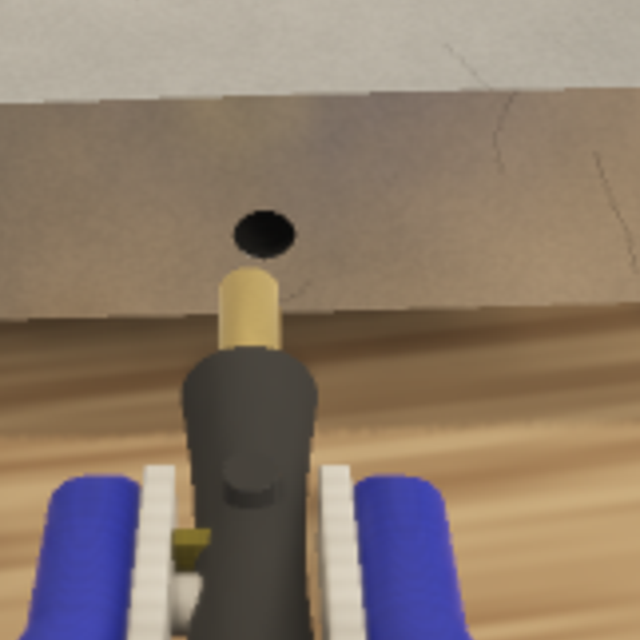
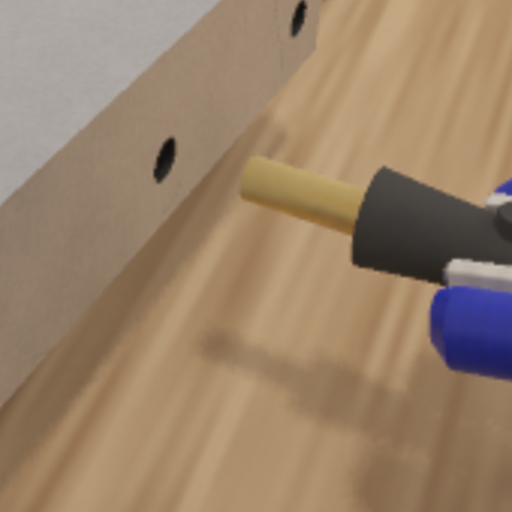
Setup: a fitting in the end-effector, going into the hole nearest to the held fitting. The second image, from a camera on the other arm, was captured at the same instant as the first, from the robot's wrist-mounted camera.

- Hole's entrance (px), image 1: (264, 235)
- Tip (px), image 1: (248, 290)
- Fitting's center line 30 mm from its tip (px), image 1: (250, 555)
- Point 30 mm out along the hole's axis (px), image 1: (270, 478)
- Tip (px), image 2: (248, 177)
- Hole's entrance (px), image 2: (165, 160)
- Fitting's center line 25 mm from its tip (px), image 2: (486, 253)
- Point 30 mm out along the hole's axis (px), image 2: (429, 250)
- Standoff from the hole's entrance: 11 mm
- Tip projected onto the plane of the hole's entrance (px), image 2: (160, 147)
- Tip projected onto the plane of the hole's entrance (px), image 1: (247, 212)
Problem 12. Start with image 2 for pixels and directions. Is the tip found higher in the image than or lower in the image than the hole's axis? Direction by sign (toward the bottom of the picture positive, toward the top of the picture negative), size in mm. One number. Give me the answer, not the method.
-1
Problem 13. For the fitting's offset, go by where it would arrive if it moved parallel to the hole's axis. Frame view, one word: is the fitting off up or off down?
up
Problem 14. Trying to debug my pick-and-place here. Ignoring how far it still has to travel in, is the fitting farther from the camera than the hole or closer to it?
Closer
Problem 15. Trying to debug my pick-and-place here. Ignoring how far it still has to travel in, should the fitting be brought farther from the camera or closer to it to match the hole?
Farther
